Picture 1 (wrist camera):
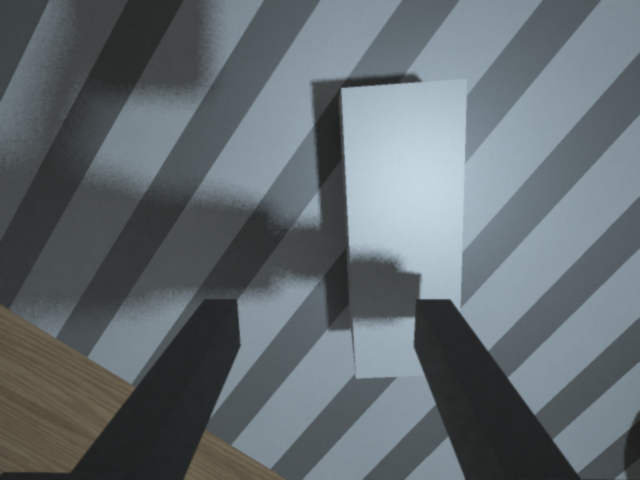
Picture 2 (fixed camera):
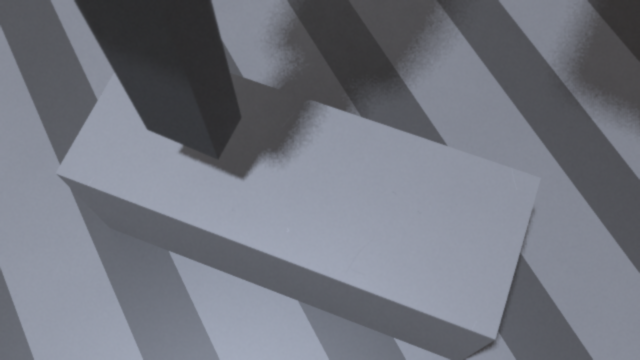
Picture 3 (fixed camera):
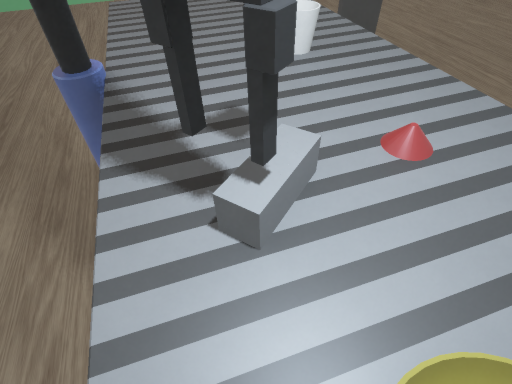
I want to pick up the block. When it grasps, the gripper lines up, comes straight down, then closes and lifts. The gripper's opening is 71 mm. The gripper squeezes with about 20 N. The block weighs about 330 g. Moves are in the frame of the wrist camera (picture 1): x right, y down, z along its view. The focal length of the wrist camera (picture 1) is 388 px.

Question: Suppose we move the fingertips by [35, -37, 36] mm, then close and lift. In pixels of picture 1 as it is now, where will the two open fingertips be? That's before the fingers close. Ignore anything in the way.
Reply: [325, 233] and [468, 232]

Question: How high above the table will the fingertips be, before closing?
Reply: 33 mm

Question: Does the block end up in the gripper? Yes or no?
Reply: Yes

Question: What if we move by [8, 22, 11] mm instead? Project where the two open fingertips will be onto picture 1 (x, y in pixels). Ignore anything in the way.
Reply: [261, 367] and [426, 368]

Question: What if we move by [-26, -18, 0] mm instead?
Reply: [175, 278] and [350, 278]
